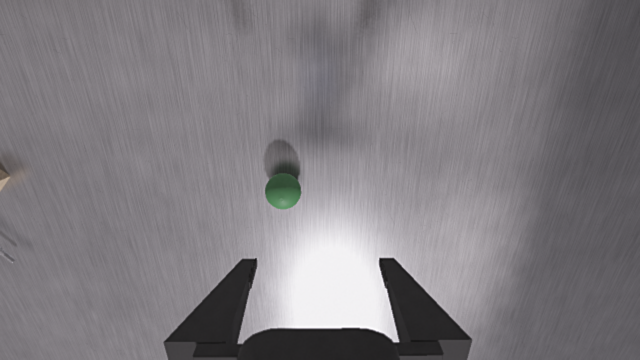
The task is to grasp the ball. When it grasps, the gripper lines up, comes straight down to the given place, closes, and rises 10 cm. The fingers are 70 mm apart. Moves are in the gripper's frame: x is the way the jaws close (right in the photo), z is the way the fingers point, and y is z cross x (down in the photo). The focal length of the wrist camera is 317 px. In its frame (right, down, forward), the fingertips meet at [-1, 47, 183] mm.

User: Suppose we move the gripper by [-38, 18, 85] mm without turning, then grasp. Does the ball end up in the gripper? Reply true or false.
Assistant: false

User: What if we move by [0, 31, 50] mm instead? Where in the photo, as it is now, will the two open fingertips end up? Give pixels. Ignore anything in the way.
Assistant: [272, 252] and [363, 252]

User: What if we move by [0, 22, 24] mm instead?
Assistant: [266, 265] and [369, 265]

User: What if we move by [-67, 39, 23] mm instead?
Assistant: [170, 286] and [271, 285]

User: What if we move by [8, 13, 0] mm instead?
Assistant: [271, 278] and [389, 277]

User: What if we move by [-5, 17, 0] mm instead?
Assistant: [251, 284] and [368, 283]

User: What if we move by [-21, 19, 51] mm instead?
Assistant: [243, 238] and [336, 238]

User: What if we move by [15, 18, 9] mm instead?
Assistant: [285, 274] and [397, 273]

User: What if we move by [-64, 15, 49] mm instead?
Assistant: [183, 236] and [278, 235]
